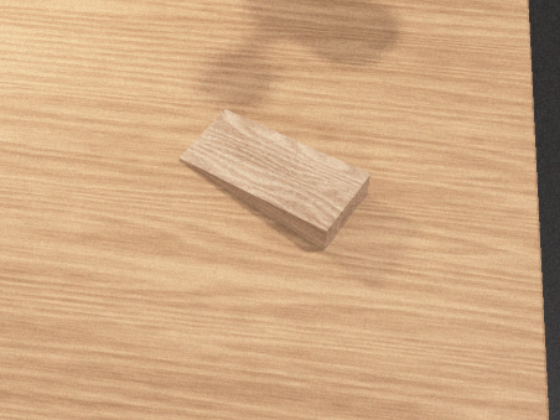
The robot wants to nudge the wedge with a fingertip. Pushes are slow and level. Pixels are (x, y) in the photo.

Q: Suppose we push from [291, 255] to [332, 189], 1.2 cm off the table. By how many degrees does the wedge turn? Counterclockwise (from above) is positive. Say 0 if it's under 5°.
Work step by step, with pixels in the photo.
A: In the photo, it goes mostly up.
The center of mass is at [291, 181].
The push's line passes right of the center of mass.
Pushing up, right of the center of mass, turns it counterclockwise.
Answer: 41
